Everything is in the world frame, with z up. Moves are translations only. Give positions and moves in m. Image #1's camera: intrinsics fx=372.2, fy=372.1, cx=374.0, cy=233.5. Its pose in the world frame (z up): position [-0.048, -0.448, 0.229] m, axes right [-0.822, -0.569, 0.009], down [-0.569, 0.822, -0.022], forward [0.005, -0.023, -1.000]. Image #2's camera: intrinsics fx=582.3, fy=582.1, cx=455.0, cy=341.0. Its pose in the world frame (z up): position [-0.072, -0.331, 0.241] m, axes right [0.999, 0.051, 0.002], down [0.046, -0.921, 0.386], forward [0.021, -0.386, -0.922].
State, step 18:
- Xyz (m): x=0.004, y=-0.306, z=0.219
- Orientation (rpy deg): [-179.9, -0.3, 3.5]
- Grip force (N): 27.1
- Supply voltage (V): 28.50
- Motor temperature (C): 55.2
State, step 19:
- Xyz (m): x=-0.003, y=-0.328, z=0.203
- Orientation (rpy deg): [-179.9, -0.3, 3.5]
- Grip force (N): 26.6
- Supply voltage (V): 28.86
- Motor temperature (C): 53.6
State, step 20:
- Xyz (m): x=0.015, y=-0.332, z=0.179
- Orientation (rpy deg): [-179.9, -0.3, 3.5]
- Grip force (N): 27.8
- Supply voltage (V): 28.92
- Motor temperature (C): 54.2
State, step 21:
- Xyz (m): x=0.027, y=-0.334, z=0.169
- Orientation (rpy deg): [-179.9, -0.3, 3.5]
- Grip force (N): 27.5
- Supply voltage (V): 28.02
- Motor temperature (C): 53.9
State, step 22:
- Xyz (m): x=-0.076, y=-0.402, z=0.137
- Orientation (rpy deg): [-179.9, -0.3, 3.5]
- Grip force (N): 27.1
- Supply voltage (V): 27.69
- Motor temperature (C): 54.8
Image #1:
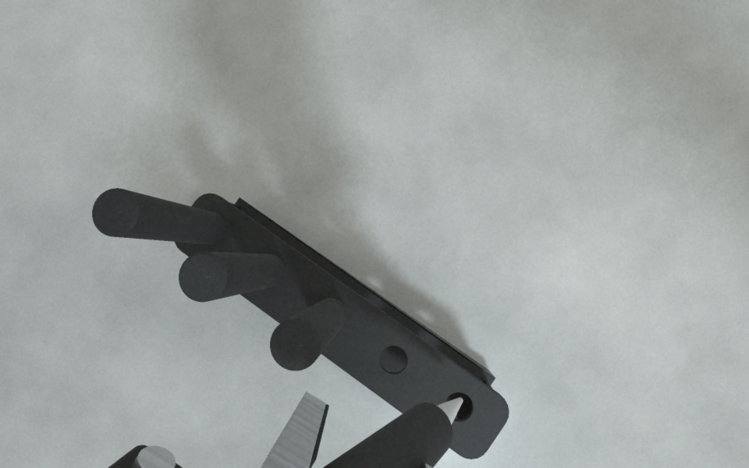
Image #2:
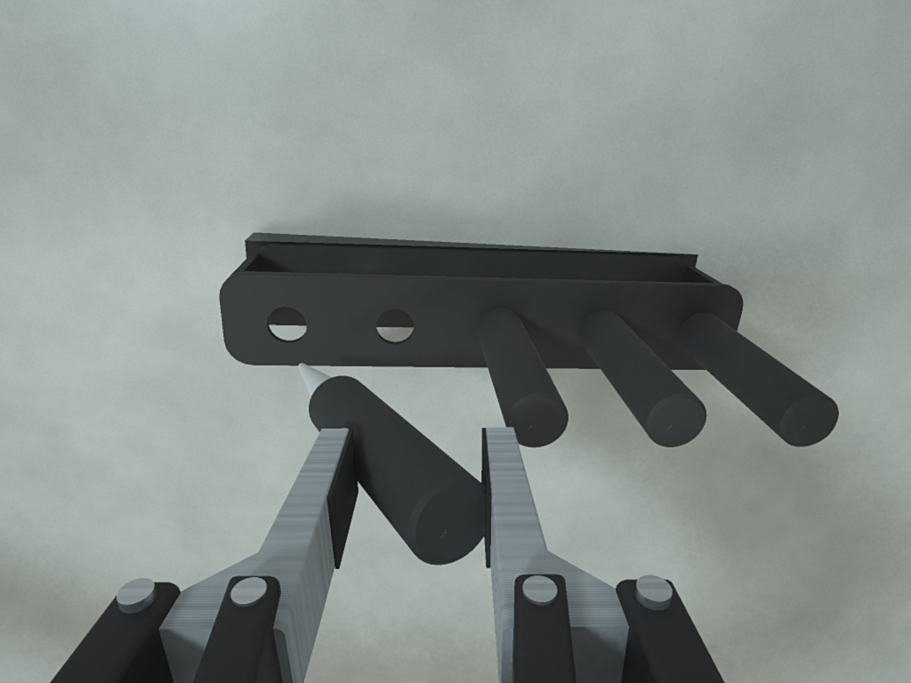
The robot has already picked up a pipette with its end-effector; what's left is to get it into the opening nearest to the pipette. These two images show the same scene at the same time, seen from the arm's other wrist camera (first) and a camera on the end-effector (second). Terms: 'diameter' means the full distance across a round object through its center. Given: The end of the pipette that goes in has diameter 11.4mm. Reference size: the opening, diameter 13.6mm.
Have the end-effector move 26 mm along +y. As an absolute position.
x=-0.076, y=-0.376, z=0.137
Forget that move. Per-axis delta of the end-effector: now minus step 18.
x=-0.080, y=-0.096, z=-0.082
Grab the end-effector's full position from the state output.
x=-0.076, y=-0.402, z=0.137
